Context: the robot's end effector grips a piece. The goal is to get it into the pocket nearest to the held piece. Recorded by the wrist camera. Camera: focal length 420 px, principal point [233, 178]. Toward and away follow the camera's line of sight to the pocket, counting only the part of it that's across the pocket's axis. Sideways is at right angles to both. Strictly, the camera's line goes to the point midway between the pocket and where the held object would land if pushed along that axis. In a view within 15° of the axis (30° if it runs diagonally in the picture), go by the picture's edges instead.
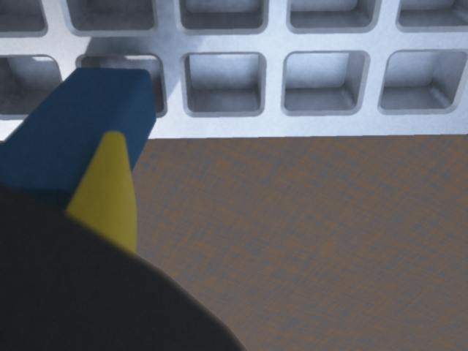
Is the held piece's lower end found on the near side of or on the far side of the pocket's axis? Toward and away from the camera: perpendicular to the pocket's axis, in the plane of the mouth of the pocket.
far side

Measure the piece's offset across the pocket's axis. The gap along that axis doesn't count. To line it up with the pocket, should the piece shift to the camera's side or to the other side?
the camera's side

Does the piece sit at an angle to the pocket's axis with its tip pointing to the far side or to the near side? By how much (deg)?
near side, 3 degrees

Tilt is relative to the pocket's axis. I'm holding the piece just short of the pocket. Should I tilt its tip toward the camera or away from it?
Away from the camera.

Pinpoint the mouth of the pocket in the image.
[123, 87]

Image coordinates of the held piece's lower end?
[116, 97]

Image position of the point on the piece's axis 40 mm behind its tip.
[55, 183]

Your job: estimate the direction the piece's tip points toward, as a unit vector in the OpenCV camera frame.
[0.09, -0.60, 0.80]

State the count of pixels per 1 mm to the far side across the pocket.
3.1

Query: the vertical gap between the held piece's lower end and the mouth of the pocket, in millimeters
4.8 mm

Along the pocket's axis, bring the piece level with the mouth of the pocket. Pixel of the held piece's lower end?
[120, 89]
